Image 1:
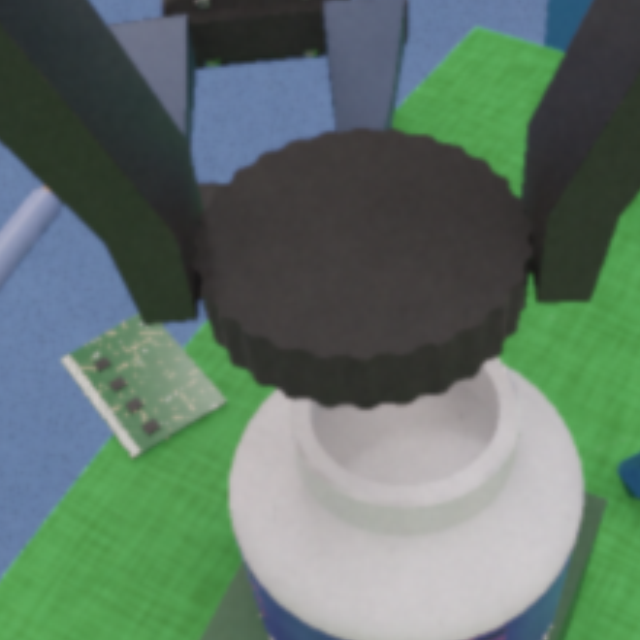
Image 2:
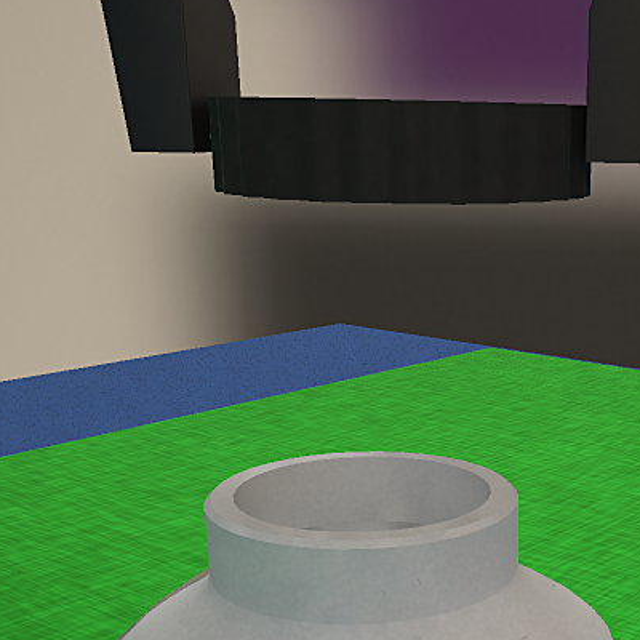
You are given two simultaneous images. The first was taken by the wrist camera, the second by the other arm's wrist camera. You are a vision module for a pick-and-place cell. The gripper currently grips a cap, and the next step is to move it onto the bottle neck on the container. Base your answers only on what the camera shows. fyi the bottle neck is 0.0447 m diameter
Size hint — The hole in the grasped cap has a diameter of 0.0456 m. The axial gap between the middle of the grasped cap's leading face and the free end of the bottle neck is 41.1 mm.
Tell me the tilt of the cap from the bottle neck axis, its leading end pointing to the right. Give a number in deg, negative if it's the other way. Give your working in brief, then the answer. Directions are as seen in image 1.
Leading end at [364, 282]
10 mm back along its center line: [362, 236]
If it were straight, that would be at [362, 236]
The difference has a component of 0.0 px to the right
At about 6.75 px/mm, that's 0.0 / 6.75 = 0.0 mm
Its back end leans asin(0.0 / 10) = 0° that way
Answer: 0
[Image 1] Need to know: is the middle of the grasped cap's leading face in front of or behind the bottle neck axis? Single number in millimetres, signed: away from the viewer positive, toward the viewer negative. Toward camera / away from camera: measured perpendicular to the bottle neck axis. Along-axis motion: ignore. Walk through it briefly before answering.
Image 1: leading end at [364, 282], bottle neck at [404, 405]
Image 2: leading end at [405, 191], bottle neck at [363, 490]
Let g be the gap along the axis, d the offset away from image 1's camera, and s the offset to the right in image 1
s ≈ -5.9 mm
In image 1 it looks 19.6 mm out along the axis: 0.6 g + 0.8 d + 0.02 s = 19.6
In image 2 it looks 40.8 mm out along the axis: 0.96 g - 0.29 d + 0.07 s = 40.8
Solving: g = 41.1 mm, d = -6.2 mm
Answer: -6.2
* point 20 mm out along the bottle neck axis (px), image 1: [403, 337]
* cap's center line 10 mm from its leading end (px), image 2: [403, 113]
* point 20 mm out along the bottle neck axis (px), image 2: [358, 352]
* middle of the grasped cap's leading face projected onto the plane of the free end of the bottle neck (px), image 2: [412, 479]
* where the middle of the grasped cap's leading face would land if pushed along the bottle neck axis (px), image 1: [374, 434]
